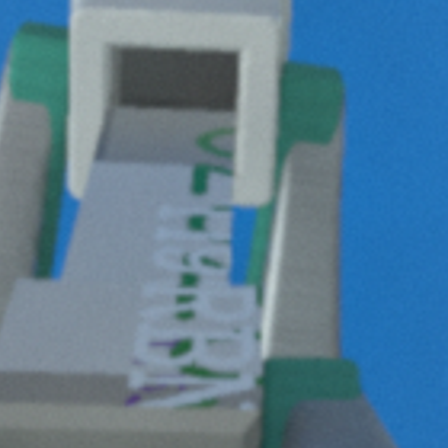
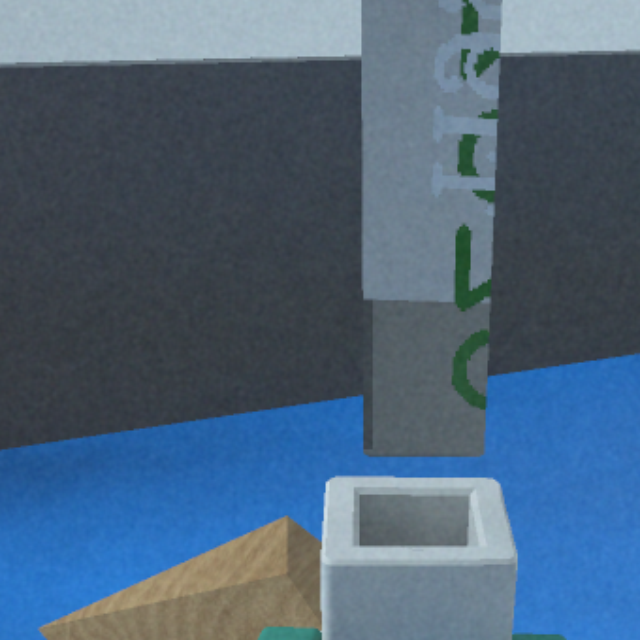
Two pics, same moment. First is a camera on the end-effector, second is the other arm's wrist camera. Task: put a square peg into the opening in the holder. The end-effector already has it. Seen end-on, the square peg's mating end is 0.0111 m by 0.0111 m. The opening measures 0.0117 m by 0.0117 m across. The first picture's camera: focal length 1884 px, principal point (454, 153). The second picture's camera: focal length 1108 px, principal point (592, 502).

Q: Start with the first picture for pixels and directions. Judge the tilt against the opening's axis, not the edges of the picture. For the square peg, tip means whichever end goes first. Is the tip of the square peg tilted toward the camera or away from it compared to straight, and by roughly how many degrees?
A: Away from the camera, 4°
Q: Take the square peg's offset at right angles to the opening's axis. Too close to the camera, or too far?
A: Too far.
